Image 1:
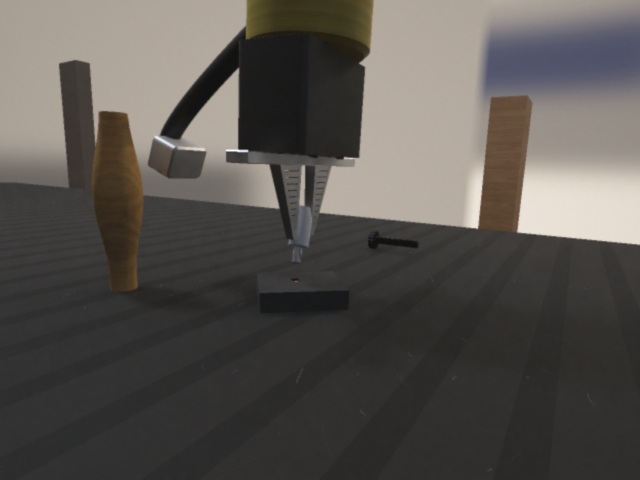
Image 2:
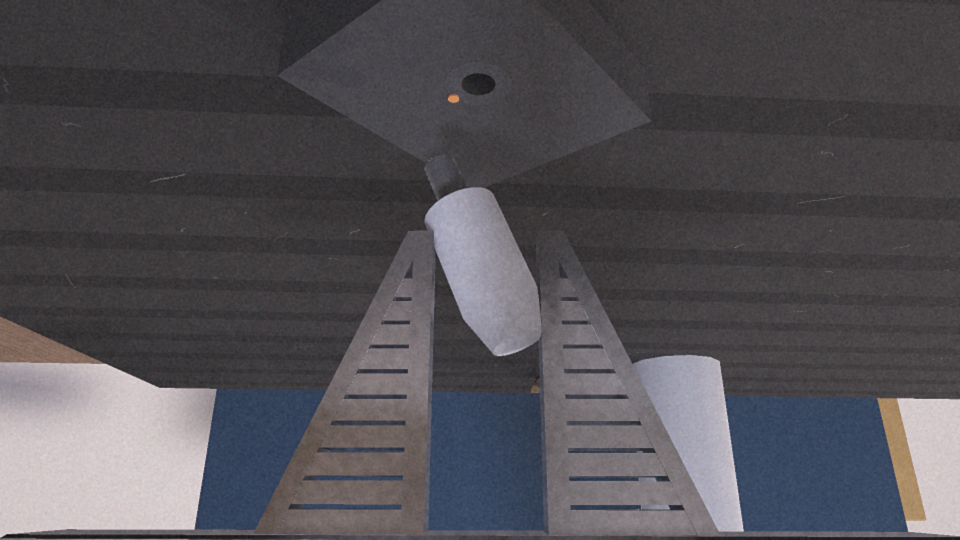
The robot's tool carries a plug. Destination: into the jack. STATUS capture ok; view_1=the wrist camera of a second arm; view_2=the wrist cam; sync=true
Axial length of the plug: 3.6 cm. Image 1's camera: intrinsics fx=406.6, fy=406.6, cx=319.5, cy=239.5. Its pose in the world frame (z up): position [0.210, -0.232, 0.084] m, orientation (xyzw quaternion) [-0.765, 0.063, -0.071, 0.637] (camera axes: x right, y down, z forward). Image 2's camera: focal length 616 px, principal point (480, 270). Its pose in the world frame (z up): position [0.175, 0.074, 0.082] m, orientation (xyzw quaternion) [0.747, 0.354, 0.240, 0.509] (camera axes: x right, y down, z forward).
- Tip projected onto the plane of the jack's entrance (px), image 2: (439, 101)
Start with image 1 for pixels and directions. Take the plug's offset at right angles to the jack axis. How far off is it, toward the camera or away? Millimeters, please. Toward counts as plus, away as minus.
+8.5 mm
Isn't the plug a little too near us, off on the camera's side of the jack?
Yes
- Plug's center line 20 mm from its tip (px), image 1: (300, 232)
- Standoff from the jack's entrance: 12.6 mm
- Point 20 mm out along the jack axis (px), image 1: (295, 249)
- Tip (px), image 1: (295, 263)
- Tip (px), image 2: (438, 161)
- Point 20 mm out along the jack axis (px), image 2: (477, 184)
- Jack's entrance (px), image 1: (294, 279)
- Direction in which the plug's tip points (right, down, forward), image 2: [-0.36, -0.83, 0.42]
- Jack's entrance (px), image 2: (478, 84)
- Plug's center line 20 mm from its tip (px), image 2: (479, 255)
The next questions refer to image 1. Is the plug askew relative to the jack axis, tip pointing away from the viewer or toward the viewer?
Toward
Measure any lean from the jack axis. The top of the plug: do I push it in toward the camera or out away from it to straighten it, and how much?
In toward the camera, 21 degrees
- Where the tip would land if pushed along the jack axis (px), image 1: (295, 283)
